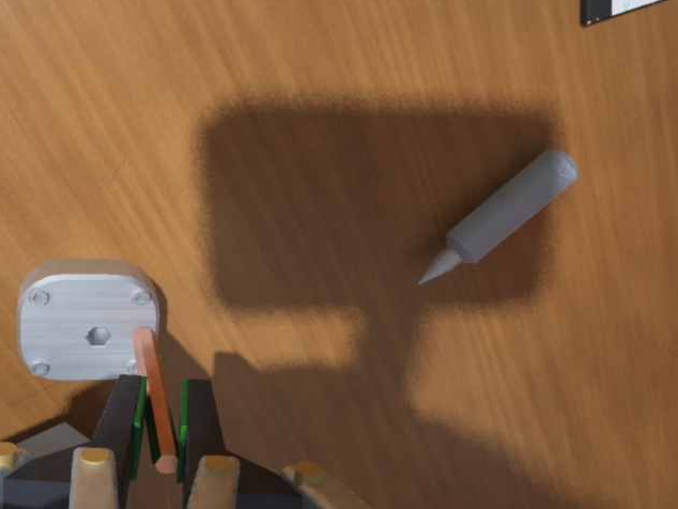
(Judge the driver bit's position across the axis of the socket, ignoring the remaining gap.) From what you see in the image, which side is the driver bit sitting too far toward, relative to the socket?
The right

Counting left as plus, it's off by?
-11.5 mm

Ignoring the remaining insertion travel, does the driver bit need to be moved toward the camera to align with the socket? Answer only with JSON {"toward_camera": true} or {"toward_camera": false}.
{"toward_camera": true}

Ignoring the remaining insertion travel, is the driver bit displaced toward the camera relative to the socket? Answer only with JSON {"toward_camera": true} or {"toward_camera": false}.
{"toward_camera": false}
